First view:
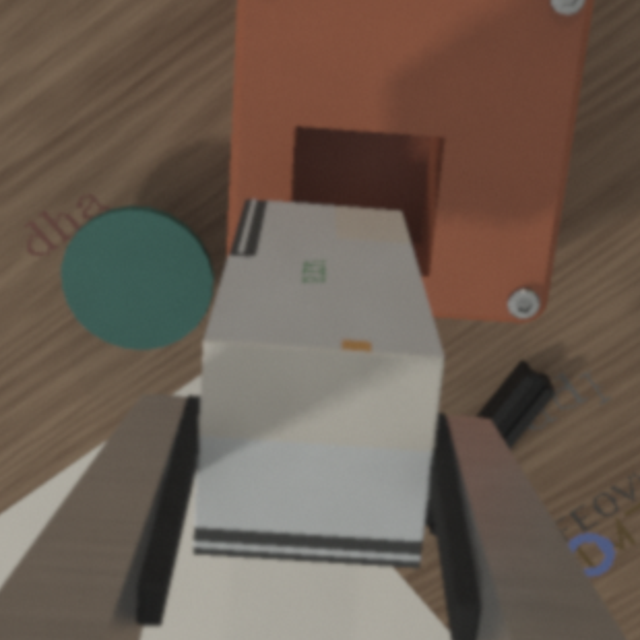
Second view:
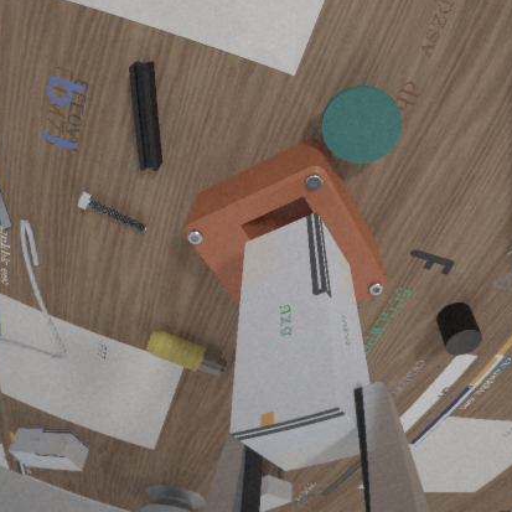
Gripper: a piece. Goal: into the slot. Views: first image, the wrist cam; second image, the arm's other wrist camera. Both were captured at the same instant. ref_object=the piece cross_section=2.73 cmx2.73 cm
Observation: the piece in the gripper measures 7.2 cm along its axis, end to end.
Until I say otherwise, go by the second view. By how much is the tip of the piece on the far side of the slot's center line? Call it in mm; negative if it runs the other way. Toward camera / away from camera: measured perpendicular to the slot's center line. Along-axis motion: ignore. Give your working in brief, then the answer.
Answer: The second view: tip at (298, 254), slot at (288, 237)
The first view: tip at (317, 279), slot at (364, 203)
Let g be the gap along the axis, d the offset away from the second view's camera, and s the offset to the right in the second view
s ≈ 3.9 mm
In the second view it looks 5.7 mm out along the axis: 0.57 g + 0.82 d - 0.01 s = 5.7
In the first view it looks 12.8 mm out along the axis: 0.3 g - 0.76 d - 0.58 s = 12.8
Solving: g = 24.6 mm, d = -10.1 mm
So: -10.1
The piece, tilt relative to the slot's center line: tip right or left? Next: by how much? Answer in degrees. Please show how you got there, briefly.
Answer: Tip at (298, 254)
50 mm back along its center line: (305, 372)
If it were straight, that would be at (299, 364)
The difference has a component of 5.9 px right
At about 3.73 px/mm, that's 5.9 / 3.73 = 1.6 mm
Its tail end leans asin(1.6 / 50) = 2° that way, so its tip points left
So: 2 deg left
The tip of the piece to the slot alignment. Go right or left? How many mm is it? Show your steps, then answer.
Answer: Tip at (298, 254), slot at (288, 237)
Gap along the axis ≈ 24.6 mm
Pushed straight in, it lands at (298, 217)
Its miss has a component of 9.6 px right
Scale that way ≈ 2.48 px/mm
Offset = 9.6 / 2.48 = 3.9 mm
So: 3.9 mm left
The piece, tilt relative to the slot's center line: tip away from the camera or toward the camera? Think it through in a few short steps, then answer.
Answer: Tip at (298, 254)
50 mm back along its center line: (305, 372)
If it were straight, that would be at (299, 364)
The difference has a component of 8.3 px away from the camera
At about 2.26 px/mm, that's 8.3 / 2.26 = 3.7 mm
Its tail end leans asin(3.7 / 50) = 4° that way, so its tip points toward the camera
So: toward
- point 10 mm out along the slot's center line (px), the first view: (365, 219)
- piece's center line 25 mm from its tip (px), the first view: (317, 325)
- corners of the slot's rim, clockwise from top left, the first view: (294, 125), (445, 137), (429, 276), (286, 267)
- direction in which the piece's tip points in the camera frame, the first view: [-0.03, -0.29, 0.96]
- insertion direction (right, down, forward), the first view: [-0.02, -0.36, 0.93]
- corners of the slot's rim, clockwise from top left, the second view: (240, 225), (303, 196), (335, 249), (275, 274)
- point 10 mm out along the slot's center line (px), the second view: (288, 252)
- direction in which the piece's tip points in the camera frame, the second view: [-0.02, -0.48, 0.88]
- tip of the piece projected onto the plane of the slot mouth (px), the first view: (319, 234)
